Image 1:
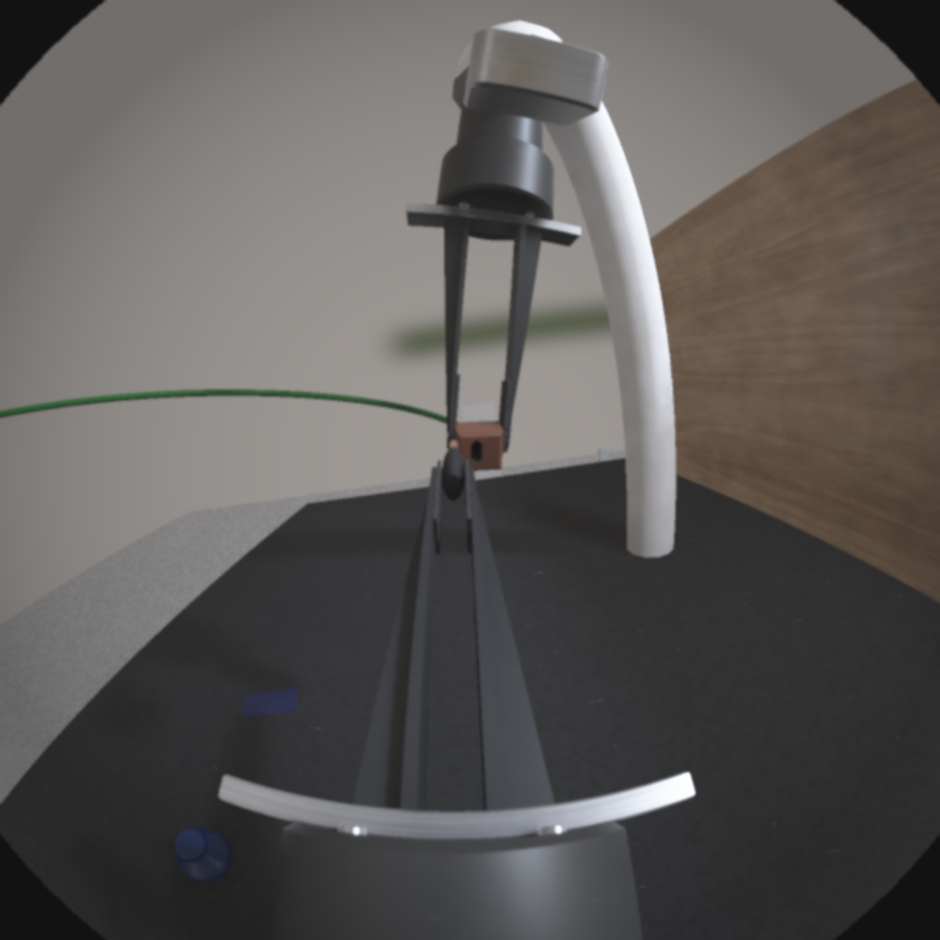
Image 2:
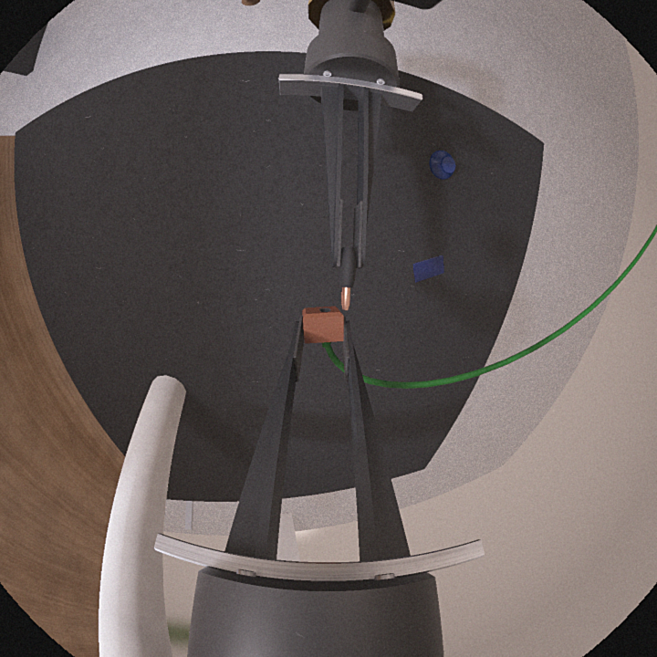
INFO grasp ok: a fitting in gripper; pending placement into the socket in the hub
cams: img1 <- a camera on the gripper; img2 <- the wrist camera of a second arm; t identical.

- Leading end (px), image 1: (453, 446)
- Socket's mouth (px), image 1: (476, 452)
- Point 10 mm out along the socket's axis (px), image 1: (479, 461)
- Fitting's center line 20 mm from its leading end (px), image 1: (453, 469)
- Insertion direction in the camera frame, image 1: [-0.11, -0.46, 0.88]
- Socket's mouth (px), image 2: (325, 309)
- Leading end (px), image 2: (345, 309)
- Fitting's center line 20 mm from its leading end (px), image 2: (346, 273)
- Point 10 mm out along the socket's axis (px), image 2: (324, 292)
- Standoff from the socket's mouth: 0.5 mm
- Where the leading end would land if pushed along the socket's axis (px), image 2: (345, 310)
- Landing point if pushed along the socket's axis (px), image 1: (453, 445)

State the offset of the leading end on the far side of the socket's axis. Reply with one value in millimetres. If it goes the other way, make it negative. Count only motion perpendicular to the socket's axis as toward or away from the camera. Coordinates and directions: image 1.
-6.2

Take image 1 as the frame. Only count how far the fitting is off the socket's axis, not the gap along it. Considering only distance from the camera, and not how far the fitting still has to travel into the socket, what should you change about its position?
Move it farther from the camera

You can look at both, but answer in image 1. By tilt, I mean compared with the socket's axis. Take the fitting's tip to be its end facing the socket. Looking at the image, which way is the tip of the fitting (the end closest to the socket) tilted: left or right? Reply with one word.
right

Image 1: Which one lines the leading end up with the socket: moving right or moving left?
Right

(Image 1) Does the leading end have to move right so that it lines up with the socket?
Yes

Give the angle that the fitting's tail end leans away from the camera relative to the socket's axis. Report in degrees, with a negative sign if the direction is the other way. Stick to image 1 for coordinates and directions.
+4

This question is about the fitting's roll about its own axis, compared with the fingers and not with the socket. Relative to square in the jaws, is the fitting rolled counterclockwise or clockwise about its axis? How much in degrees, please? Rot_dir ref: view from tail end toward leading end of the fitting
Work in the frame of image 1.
2 degrees clockwise

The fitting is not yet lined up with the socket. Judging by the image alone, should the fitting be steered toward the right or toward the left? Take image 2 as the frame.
Toward the left
